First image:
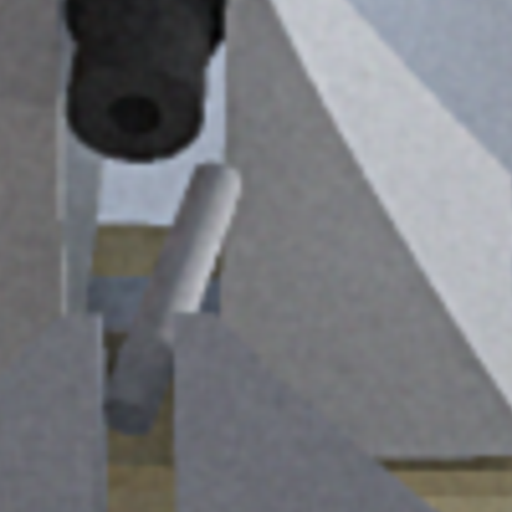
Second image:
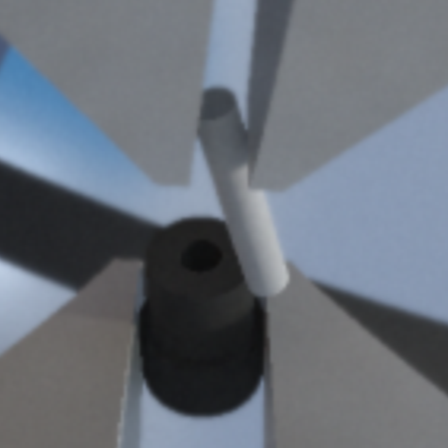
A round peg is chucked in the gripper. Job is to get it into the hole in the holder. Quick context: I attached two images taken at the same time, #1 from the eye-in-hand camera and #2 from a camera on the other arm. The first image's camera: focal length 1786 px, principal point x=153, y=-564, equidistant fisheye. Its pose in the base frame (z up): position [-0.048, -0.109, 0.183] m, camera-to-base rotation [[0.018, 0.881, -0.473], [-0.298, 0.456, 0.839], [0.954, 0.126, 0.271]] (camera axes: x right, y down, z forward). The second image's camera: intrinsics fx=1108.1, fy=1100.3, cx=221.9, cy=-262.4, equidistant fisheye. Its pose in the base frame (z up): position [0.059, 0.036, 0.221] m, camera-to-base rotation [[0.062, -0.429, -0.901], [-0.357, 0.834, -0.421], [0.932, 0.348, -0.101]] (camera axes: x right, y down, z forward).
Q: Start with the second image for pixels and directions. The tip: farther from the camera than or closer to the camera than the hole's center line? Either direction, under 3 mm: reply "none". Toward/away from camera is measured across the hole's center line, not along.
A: Closer
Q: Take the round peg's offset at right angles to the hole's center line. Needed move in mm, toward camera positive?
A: -5 mm
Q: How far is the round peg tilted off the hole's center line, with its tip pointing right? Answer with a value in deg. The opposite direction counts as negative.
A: 12.0
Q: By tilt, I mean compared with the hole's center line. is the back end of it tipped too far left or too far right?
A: left
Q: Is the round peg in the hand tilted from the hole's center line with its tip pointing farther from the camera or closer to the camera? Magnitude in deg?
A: Closer, 0.2°
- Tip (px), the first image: x=216, y=179
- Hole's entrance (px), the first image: x=134, y=115
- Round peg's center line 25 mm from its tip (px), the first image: x=131, y=401
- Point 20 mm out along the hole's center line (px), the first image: x=112, y=291
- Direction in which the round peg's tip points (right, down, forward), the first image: [0.28, -0.36, 0.89]
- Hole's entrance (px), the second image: x=200, y=255
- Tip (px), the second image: x=267, y=280
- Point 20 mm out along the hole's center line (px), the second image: x=197, y=129
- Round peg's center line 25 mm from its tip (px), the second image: x=216, y=116
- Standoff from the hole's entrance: 2 mm
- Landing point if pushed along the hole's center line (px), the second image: x=267, y=292
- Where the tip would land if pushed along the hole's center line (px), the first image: x=218, y=161
